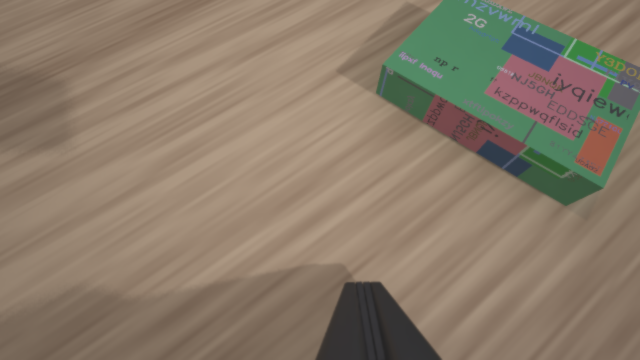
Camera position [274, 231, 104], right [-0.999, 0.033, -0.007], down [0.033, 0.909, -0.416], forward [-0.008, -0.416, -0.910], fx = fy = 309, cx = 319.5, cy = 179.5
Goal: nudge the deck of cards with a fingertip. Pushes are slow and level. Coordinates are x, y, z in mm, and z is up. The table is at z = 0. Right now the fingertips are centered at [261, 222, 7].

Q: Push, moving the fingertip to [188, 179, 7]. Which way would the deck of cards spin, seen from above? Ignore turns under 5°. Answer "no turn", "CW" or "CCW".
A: CCW

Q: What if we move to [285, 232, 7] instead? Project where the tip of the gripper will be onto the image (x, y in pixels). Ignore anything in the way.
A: [282, 326]

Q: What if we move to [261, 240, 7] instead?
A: [368, 356]
